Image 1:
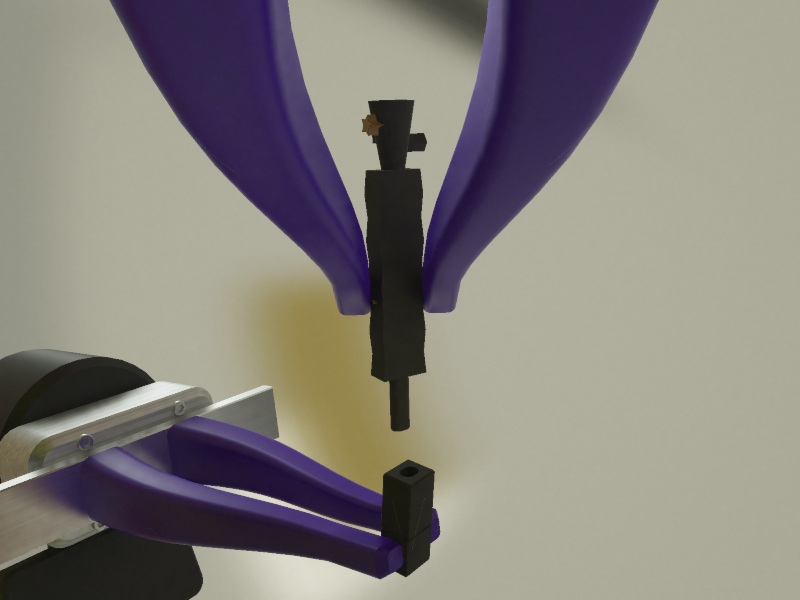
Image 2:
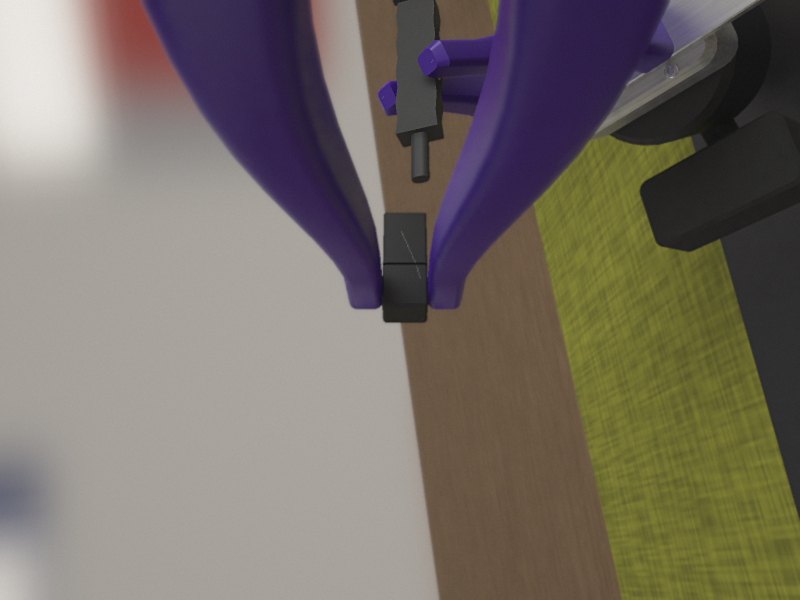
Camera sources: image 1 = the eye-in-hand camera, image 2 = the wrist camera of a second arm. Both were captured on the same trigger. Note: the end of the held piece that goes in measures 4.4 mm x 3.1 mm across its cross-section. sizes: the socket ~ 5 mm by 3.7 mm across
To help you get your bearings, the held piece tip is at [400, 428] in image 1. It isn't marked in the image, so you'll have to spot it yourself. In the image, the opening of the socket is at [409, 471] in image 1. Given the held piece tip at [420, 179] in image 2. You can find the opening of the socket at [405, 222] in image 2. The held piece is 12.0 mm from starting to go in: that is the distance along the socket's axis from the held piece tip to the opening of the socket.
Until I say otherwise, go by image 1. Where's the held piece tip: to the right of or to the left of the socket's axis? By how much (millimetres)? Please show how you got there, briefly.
Leading end at [400, 428], socket at [409, 471]
Gap along the axis ≈ 12.0 mm
Pushed straight in, it lands at [398, 477]
Its miss has a component of 10.9 px left
Scale that way ≈ 4.44 px/mm
Offset = 10.9 / 4.44 = 2.5 mm
Answer: 2.5 mm left
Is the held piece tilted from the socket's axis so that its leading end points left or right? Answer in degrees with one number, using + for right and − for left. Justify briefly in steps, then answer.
Leading end at [400, 428]
50 mm back along its center line: [393, 199]
If it were straight, that would be at [410, 201]
The difference has a component of 16.9 px left
At about 4.94 px/mm, that's 16.9 / 4.94 = 3.4 mm
Its rear end leans asin(3.4 / 50) = 4° that way, so its leading end points right
Answer: 4
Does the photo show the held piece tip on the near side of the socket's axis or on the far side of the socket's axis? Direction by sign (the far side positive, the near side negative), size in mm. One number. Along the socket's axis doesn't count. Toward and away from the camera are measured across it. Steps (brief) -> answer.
Image 1: leading end at [400, 428], socket at [409, 471]
Image 2: leading end at [420, 179], socket at [405, 222]
Let g be the gap along the axis, d the offset away from image 1's camera, and s the offset to the right in image 1
s ≈ -2.5 mm
In image 1 it looks 9.1 mm out along the axis: 0.87 g + 0.49 d = 9.1
In image 2 it looks 3.6 mm across the axis (right is positive): -0.8 d - 0.6 s = 3.6
Solving: g = 11.9 mm, d = -2.6 mm
Answer: -2.6
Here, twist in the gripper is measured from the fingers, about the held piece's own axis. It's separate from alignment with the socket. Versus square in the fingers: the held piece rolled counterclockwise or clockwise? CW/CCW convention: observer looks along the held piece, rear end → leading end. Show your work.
Across its leading end, its midline runs from [391, 430] to [408, 425]
Square in the fingers, that would run from [390, 428] to [410, 428]
So it's rolled about 32° counterclockwise
Answer: counterclockwise
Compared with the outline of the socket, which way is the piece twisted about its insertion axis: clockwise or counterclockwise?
It's twisted clockwise.
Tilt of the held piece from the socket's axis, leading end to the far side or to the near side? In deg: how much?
3 degrees to the near side
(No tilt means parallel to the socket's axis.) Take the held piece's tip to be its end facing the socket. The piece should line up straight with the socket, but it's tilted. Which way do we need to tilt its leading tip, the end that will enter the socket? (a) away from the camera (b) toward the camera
a
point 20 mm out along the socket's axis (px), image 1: [413, 390]
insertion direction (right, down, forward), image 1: [-0.04, 0.96, 0.27]
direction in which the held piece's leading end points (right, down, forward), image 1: [0.02, 0.98, 0.21]
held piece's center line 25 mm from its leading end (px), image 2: [419, 96]
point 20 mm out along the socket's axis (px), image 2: [405, 154]
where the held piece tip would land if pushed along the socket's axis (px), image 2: [421, 221]
